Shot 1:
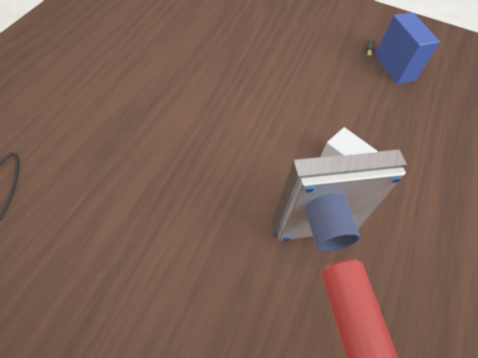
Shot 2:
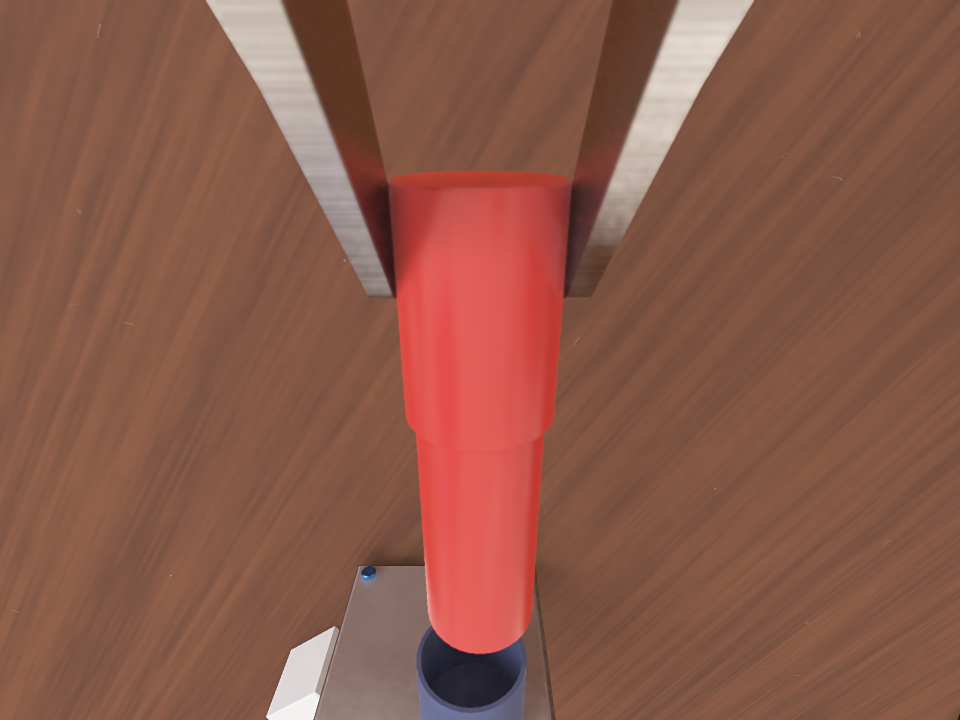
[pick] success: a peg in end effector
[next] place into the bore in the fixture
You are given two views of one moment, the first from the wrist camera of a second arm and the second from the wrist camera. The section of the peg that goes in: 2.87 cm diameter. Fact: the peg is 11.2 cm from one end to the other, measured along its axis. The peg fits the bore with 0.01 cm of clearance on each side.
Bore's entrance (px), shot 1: (338, 243)
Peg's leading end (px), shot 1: (340, 266)
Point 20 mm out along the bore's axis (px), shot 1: (347, 270)
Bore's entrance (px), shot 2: (471, 655)
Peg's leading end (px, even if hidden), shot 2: (480, 608)
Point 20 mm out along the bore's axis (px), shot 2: (471, 604)
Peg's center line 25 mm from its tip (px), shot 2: (480, 541)
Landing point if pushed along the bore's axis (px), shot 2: (480, 647)
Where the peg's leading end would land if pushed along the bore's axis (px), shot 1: (333, 245)
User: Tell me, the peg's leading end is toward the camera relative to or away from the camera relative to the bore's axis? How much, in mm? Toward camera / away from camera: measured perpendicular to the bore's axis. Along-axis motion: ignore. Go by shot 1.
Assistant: Away, 1 mm
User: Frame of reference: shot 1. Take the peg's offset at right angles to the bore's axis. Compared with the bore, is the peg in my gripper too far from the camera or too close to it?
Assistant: It's too far from the camera.
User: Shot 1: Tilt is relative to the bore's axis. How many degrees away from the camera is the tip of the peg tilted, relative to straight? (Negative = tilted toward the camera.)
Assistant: 2°
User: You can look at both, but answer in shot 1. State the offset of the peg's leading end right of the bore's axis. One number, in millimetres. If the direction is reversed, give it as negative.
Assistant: -3
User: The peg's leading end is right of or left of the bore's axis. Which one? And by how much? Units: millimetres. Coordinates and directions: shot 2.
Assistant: Right, 2 mm
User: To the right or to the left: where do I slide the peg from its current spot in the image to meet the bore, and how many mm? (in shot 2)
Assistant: To the left, 2 mm
